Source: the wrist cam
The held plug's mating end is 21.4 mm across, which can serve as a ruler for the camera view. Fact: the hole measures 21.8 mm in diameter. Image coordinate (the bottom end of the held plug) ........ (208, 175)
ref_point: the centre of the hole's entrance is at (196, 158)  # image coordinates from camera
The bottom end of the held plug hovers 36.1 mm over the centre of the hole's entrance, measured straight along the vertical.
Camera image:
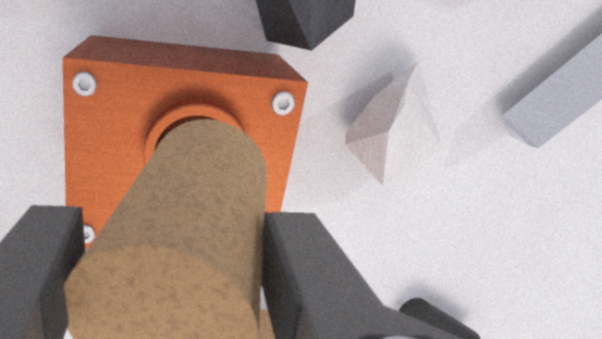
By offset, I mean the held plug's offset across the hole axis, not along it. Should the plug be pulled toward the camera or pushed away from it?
pushed

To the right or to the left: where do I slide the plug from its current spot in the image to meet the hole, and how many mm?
To the left, 2 mm

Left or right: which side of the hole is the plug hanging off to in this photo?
right

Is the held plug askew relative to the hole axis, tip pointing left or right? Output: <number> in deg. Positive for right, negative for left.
12

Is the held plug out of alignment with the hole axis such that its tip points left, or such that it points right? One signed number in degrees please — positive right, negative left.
12

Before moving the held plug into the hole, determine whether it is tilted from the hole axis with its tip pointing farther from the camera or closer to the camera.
Closer

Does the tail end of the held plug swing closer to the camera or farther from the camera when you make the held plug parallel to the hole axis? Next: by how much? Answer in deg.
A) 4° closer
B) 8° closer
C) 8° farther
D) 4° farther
A

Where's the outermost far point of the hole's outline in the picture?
(201, 197)

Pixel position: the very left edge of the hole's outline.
(153, 163)

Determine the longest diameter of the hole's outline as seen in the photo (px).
87

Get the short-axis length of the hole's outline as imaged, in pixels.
82

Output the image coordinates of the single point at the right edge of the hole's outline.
(240, 153)

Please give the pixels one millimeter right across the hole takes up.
4.0

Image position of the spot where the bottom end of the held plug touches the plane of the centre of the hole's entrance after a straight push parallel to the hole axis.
(201, 117)

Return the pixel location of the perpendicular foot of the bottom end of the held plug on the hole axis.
(202, 226)
